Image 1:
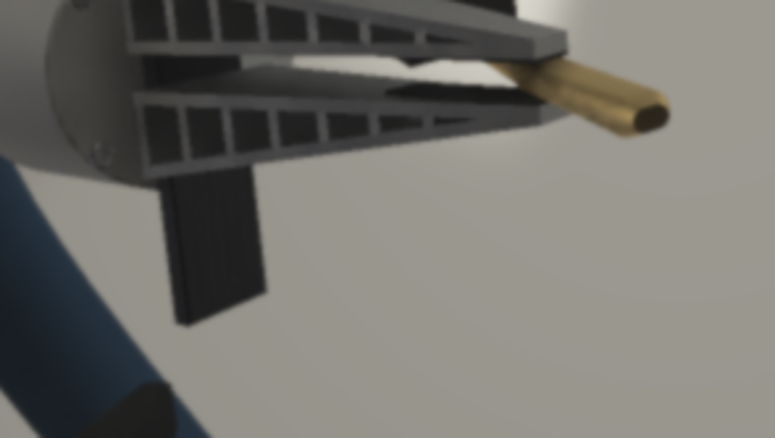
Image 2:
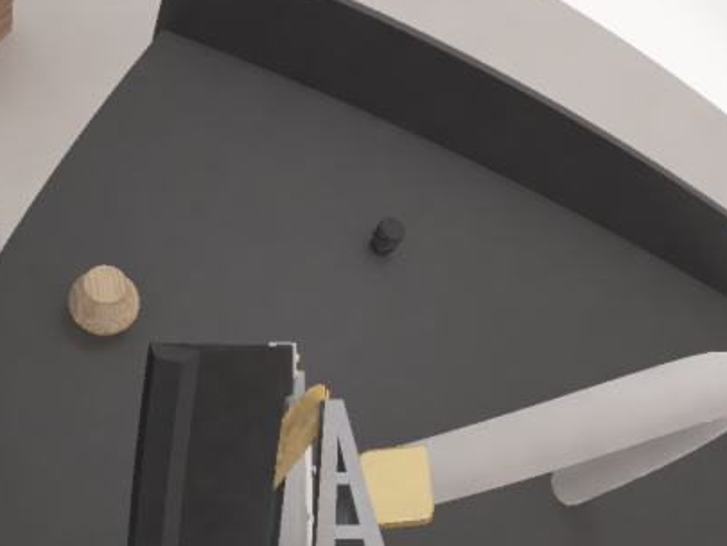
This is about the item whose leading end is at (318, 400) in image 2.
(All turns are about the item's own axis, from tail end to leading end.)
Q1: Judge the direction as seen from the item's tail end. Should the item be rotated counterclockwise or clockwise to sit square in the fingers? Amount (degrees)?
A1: counterclockwise, 8 degrees
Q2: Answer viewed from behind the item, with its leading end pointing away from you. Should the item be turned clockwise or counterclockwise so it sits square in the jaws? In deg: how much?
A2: counterclockwise, 8 degrees
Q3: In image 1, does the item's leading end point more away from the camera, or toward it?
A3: toward
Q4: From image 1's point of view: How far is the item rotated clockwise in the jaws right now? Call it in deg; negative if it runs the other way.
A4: -8
